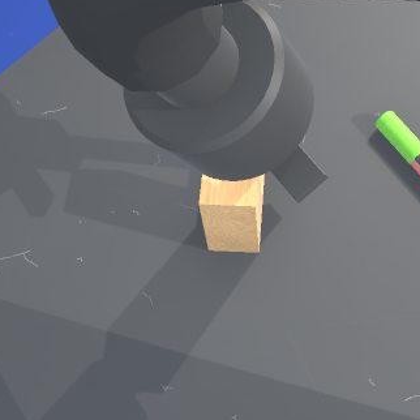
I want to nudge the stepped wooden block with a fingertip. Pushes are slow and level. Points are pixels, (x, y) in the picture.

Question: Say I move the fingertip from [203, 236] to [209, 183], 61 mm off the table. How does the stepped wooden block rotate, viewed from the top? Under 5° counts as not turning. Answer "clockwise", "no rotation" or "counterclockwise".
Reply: clockwise
